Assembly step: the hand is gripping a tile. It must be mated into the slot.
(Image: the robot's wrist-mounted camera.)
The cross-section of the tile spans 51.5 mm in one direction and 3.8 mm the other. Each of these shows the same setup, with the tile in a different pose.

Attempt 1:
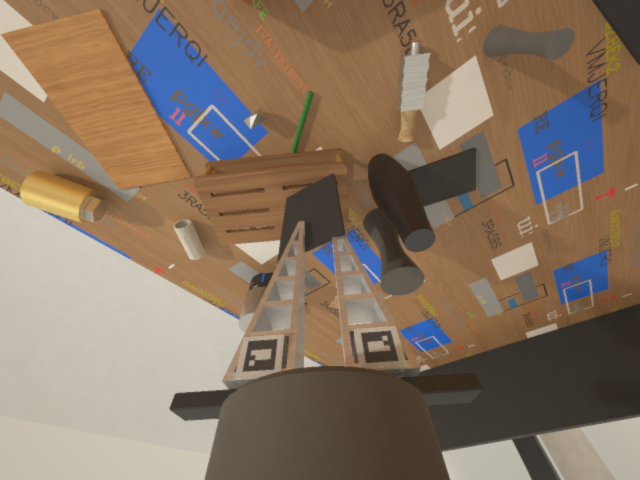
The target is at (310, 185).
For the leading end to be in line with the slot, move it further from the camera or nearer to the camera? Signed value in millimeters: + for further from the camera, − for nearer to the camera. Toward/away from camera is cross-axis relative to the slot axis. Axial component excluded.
-0.2
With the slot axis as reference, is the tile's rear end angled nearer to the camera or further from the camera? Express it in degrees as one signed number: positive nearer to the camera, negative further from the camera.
0
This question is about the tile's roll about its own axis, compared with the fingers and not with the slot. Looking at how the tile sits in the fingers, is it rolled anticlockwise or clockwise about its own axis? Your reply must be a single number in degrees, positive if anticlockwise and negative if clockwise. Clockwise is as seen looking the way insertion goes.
24
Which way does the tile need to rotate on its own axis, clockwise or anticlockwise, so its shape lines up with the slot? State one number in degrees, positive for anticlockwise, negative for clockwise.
-24

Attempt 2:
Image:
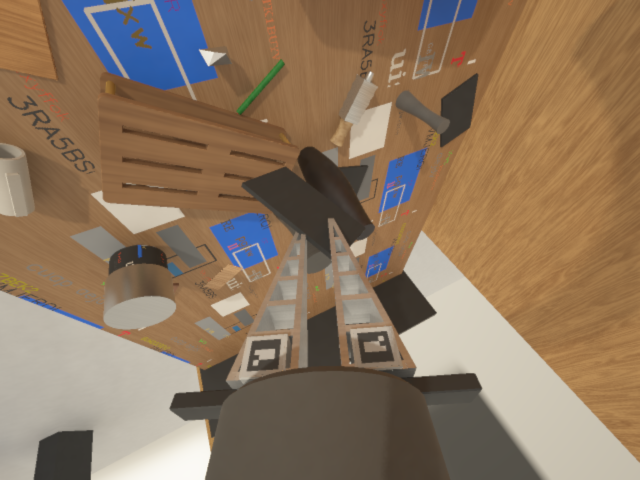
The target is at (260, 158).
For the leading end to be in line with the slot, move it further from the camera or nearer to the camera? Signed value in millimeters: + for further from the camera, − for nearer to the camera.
8.6
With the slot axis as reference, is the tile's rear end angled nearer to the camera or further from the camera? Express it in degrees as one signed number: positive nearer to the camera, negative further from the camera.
-23
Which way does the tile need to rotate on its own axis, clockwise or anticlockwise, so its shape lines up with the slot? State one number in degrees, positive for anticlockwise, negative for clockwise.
-6

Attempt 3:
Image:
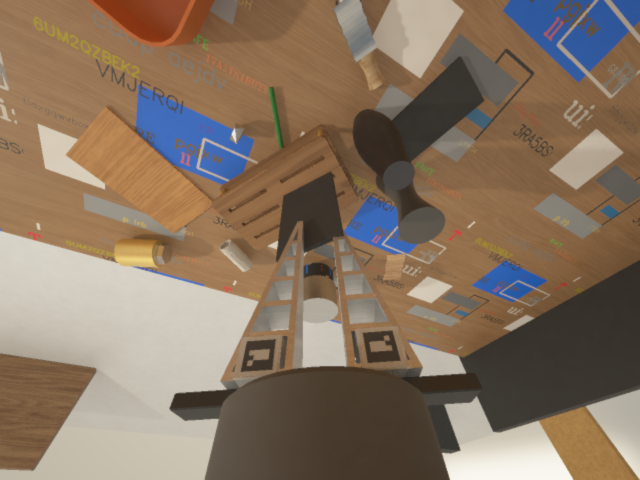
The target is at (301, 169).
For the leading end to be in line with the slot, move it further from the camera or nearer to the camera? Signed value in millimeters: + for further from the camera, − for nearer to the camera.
-3.5
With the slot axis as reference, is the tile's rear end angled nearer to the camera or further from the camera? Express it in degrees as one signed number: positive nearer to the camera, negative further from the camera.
-2
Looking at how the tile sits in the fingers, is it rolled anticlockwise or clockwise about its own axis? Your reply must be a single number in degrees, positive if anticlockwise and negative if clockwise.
23
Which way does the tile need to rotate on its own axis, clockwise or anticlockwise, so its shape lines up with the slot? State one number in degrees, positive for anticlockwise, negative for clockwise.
1

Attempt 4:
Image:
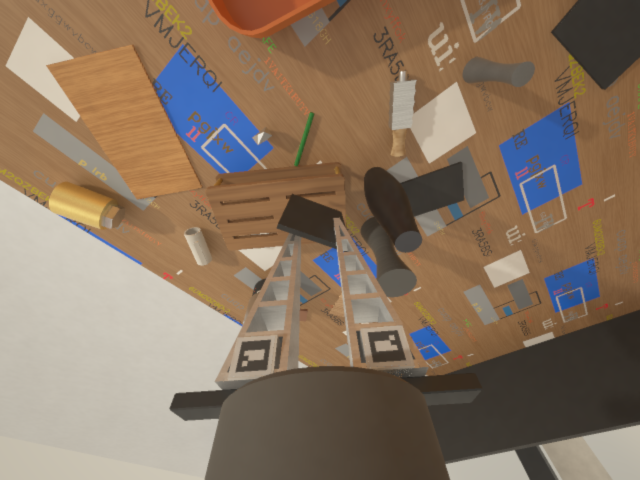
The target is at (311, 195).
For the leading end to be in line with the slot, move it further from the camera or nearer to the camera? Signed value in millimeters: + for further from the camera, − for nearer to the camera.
0.6
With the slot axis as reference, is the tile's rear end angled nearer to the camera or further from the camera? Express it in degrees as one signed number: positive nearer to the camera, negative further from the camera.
13
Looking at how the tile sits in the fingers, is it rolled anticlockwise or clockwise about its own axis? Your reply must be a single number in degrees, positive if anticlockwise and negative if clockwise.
-26
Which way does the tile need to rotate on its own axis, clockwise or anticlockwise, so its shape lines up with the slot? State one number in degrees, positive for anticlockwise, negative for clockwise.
26

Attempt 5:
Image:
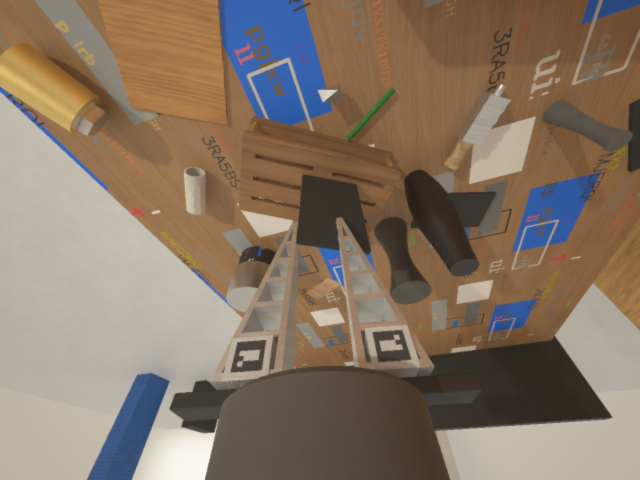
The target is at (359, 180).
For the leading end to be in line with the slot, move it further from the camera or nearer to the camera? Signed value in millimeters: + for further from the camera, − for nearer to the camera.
6.2
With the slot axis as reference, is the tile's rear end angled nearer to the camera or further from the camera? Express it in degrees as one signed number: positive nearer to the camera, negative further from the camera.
0
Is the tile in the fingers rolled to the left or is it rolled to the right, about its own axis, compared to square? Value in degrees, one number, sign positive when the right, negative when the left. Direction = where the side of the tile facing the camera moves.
17
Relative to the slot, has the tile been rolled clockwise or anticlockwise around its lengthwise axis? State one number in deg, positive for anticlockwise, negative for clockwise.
3

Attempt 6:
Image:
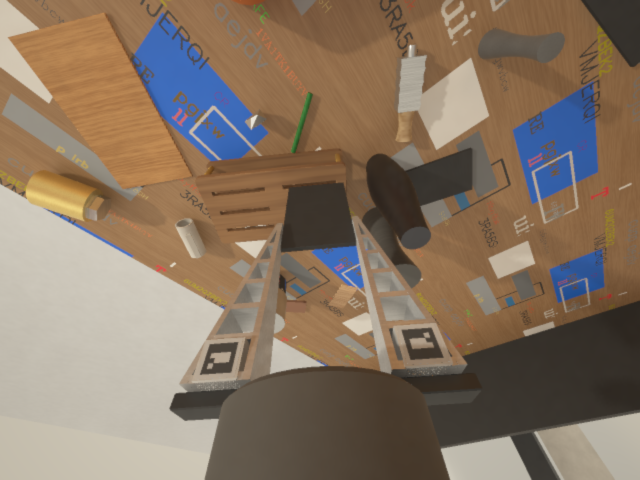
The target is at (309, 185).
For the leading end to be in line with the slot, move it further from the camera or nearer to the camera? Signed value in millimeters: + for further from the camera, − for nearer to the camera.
2.3
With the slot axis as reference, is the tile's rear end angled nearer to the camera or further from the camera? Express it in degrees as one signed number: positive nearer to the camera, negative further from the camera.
0
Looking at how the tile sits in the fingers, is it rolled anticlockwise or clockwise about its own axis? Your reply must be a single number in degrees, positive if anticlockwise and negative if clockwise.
0
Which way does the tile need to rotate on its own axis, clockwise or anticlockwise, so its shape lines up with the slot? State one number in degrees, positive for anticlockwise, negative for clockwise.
0

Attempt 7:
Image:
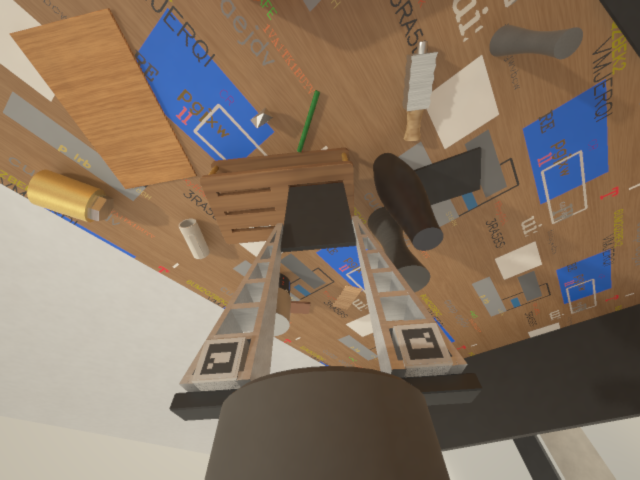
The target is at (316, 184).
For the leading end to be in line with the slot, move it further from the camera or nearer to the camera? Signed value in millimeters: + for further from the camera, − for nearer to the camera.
0.0
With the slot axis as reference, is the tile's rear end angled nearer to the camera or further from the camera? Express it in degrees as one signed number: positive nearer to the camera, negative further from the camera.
0
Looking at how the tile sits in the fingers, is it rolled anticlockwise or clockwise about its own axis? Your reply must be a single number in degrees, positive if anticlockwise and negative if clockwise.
0
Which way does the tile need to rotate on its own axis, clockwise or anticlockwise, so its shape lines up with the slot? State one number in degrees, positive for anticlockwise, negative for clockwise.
0

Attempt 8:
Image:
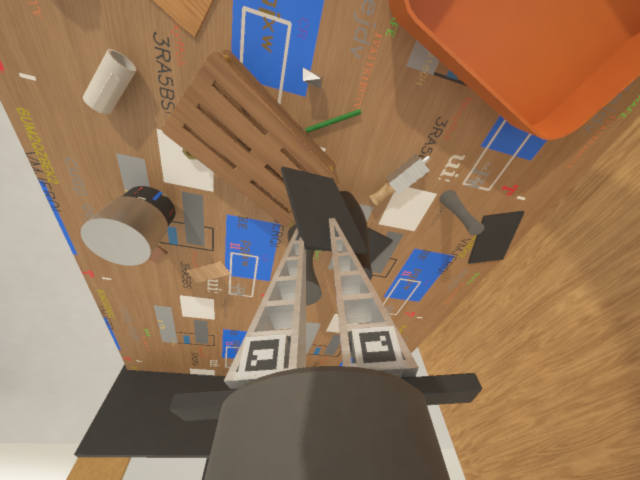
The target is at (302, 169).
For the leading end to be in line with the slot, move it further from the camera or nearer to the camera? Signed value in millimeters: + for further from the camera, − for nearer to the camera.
2.5
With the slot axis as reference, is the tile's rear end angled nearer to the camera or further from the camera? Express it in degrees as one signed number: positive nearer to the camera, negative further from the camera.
-12
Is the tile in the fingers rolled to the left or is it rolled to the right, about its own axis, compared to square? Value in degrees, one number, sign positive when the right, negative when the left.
31
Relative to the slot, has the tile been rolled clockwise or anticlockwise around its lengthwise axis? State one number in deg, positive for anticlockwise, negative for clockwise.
23
